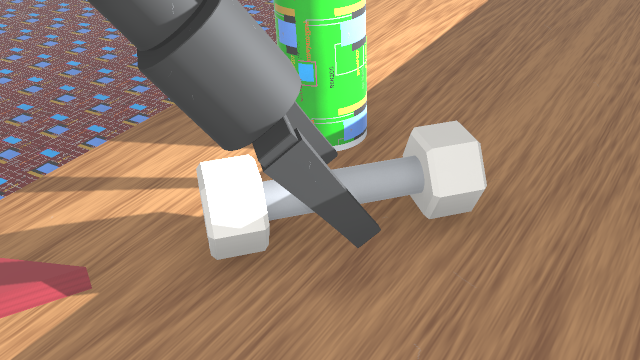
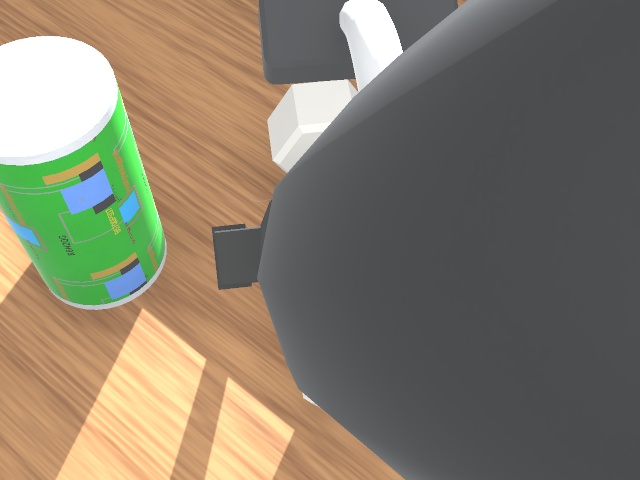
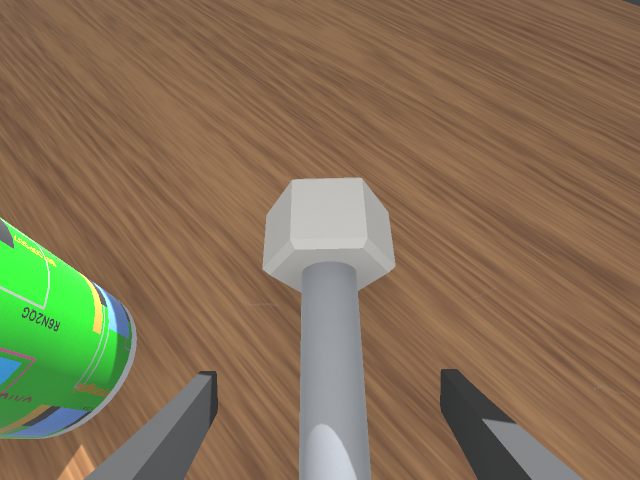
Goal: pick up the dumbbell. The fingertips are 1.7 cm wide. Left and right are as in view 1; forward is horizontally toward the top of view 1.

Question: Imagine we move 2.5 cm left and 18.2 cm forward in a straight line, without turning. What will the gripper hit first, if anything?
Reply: The dumbbell
